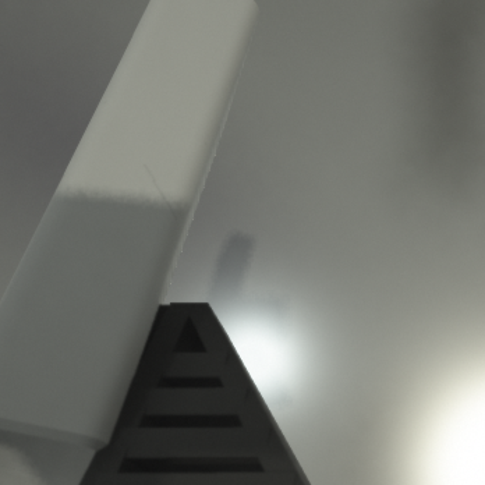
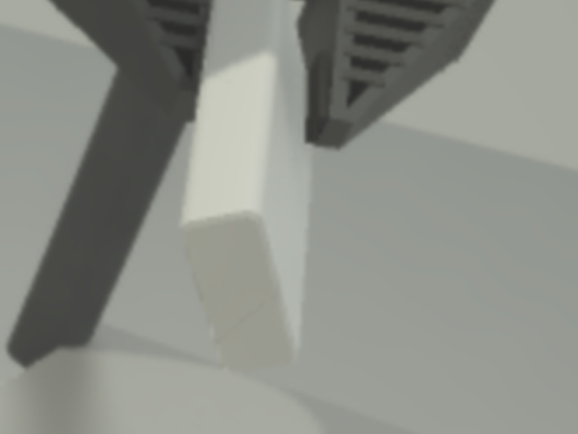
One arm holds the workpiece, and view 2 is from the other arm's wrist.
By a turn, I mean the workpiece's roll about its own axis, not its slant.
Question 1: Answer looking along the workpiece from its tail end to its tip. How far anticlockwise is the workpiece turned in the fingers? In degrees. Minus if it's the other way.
-31
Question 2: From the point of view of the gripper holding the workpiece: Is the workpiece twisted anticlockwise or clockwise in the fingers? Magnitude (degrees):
31° clockwise
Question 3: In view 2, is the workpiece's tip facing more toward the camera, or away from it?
toward
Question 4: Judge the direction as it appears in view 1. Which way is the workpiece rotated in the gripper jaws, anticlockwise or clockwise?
clockwise
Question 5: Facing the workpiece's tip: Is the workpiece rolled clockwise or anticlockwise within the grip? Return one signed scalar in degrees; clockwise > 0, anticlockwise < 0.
-31
